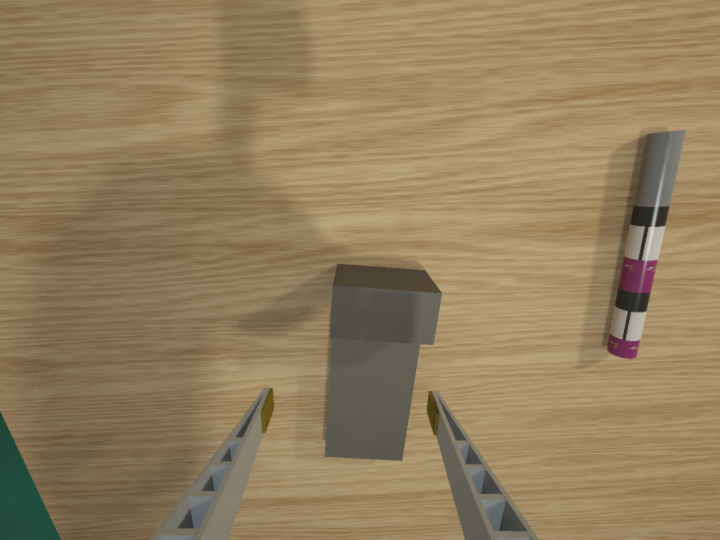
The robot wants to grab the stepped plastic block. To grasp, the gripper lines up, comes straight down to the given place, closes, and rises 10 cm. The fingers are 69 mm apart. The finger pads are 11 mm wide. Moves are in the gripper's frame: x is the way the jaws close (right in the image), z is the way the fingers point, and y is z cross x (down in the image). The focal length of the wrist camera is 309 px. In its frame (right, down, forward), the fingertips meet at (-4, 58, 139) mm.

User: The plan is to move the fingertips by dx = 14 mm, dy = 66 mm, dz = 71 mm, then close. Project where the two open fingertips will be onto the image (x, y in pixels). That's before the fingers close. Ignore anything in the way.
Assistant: (322, 407) and (416, 408)

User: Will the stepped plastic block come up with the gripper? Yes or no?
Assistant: Yes

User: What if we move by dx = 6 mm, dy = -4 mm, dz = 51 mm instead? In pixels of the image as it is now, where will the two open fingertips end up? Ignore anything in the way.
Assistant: (305, 334) and (419, 336)

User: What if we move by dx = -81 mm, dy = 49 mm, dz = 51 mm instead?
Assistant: (171, 405) and (279, 406)

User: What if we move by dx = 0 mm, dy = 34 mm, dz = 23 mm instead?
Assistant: (287, 420) and (412, 422)

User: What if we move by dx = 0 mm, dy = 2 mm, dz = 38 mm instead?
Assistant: (291, 355) and (412, 357)

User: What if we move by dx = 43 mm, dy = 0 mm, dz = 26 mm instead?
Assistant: (368, 365) and (497, 367)

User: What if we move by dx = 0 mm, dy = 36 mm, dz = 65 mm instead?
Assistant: (300, 376) and (401, 378)

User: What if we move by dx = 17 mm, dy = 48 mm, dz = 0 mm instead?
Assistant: (313, 480) and (452, 481)

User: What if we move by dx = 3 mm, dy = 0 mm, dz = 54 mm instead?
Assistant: (301, 337) and (413, 340)
